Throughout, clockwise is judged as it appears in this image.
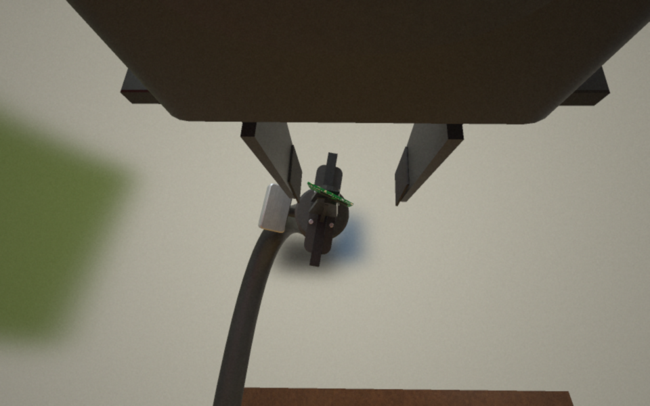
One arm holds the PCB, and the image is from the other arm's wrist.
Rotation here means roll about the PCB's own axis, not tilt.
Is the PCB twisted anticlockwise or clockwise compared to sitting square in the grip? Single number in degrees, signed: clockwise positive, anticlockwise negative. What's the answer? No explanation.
16
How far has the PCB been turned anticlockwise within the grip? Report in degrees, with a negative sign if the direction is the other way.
-16
